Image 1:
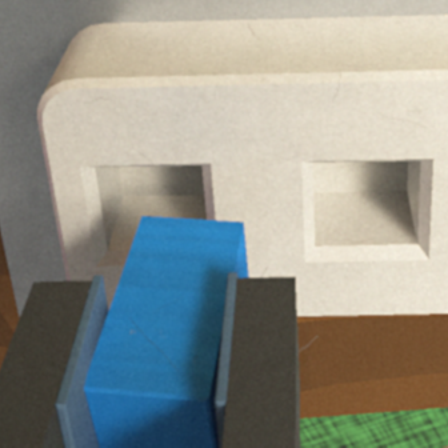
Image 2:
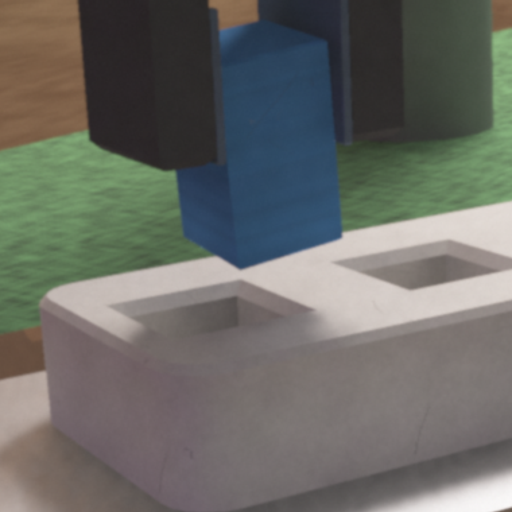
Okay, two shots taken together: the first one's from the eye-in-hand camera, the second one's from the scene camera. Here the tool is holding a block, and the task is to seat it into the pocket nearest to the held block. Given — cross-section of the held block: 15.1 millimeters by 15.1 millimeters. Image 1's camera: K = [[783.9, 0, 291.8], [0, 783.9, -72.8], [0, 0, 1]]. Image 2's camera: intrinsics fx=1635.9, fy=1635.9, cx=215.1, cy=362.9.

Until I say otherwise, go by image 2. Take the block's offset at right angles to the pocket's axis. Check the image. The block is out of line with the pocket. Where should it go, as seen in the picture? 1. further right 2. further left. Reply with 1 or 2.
2

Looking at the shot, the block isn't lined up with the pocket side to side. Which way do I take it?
Left

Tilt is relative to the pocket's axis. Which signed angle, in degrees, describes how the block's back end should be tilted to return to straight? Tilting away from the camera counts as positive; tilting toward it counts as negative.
+8°

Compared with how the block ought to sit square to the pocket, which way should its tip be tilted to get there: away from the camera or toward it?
Toward it

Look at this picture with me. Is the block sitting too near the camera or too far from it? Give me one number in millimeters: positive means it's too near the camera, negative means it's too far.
-3.6 mm

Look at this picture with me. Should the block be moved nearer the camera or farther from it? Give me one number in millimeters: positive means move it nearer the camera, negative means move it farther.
+3.6 mm

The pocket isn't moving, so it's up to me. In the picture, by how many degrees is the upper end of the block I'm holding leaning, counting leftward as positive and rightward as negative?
3°

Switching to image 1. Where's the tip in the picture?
(197, 253)

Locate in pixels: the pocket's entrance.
(151, 216)

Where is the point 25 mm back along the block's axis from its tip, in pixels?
(154, 424)

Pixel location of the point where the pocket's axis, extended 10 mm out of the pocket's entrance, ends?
(140, 265)

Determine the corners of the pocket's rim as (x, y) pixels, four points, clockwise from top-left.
(92, 174), (200, 172), (208, 256), (105, 258)

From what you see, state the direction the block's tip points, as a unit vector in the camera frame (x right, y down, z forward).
[0.11, -0.47, 0.88]

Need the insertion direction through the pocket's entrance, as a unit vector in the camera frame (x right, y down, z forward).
[0.00, -0.37, 0.93]

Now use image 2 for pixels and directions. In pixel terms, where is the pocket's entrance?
(208, 307)

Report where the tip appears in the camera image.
(262, 239)

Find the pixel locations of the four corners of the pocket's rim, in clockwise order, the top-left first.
(122, 305), (235, 283), (298, 309), (178, 334)

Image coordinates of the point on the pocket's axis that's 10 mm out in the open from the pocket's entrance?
(203, 231)

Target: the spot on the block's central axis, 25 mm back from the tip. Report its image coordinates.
(242, 48)

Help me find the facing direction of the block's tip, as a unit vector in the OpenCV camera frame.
[0.11, 0.90, 0.43]

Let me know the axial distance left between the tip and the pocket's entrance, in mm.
7.7 mm

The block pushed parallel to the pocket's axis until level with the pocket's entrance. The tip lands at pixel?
(265, 296)

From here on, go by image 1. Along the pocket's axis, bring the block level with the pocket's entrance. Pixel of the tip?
(203, 216)

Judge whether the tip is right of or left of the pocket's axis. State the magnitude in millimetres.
right, 8.0 mm

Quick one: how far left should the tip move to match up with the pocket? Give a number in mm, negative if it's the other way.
8.0
